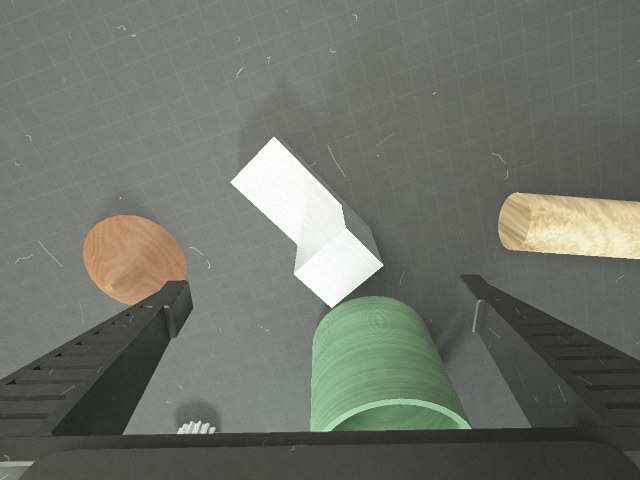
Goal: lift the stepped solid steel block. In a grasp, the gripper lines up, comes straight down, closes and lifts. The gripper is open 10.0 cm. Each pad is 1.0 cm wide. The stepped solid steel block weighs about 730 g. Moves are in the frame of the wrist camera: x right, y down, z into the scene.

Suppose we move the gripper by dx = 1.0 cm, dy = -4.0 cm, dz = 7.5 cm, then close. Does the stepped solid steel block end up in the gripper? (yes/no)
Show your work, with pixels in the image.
Open fingertips: (254, 207) and (425, 203)
Their height above the table: 2.0 cm
Way in: clear.
The fingers overlap it by 3.6 cm from their tips.
They meet a corner or a slope.
That's too steep for friction to hold.
Answer: no

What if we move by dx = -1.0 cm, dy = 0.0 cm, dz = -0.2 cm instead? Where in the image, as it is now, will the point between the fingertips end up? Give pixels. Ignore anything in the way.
(297, 292)

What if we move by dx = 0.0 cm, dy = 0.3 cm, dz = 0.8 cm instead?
(323, 297)
